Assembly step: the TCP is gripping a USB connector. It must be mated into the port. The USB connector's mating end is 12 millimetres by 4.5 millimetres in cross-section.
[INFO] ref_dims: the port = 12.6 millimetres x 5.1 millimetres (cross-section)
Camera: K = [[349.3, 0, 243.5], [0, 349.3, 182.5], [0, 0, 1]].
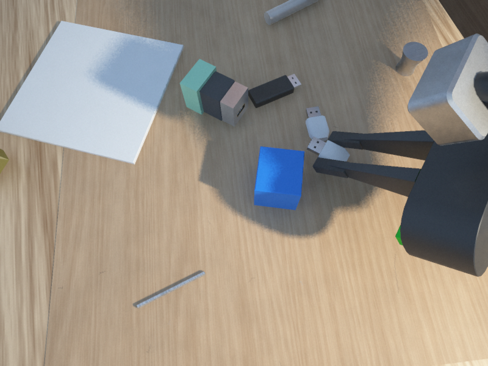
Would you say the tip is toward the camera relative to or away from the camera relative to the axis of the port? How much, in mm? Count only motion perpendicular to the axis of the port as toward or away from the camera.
Unclear from this view: somewhere between 13.0 mm toward and 0.0 mm. A closer look or another angle would help.
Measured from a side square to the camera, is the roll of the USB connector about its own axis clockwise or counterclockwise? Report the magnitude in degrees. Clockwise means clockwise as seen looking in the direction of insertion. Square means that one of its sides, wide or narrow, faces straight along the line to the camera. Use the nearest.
Unclear from this view: somewhere between 42° clockwise and 9° clockwise. A closer look or another angle would help.
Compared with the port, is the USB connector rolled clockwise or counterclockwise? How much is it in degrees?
Hard to tell from this view: probably between 5° clockwise and 28° counterclockwise. A closer look or another angle would help.
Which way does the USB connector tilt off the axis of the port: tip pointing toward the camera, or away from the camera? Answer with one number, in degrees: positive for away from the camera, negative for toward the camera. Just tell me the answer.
-1
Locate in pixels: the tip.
[310, 142]
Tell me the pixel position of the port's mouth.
[240, 110]
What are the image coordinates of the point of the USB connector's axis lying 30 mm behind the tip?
[342, 159]
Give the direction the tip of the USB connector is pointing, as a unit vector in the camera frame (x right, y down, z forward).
[-0.86, -0.47, 0.20]
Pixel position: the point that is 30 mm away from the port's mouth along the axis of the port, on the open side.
[269, 124]
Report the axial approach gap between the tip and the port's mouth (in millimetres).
69.3 mm
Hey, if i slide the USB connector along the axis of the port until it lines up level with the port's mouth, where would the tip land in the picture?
[240, 108]
